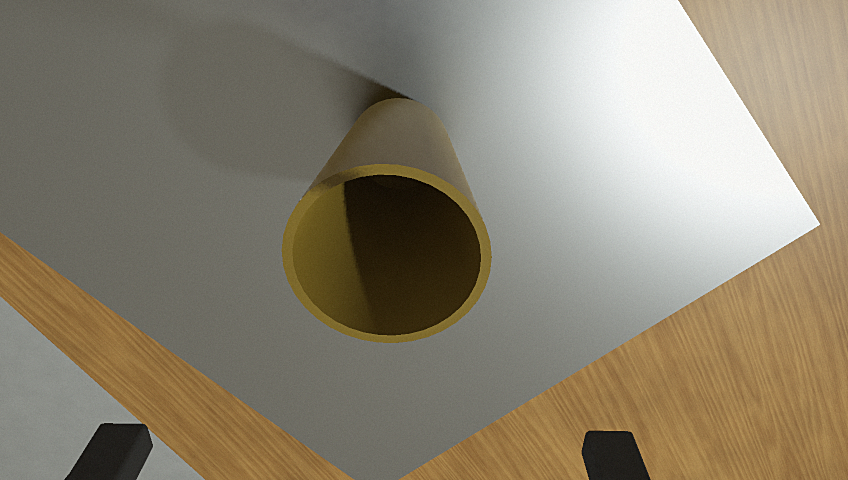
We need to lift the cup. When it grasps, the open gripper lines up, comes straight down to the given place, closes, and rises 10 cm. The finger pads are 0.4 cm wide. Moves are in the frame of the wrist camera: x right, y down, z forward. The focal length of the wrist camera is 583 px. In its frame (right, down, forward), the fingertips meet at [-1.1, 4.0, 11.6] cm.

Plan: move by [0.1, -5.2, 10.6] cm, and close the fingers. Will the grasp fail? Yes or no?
No

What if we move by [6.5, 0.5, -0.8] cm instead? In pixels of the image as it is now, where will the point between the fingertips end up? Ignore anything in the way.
[714, 478]

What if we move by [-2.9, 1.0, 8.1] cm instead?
[305, 385]
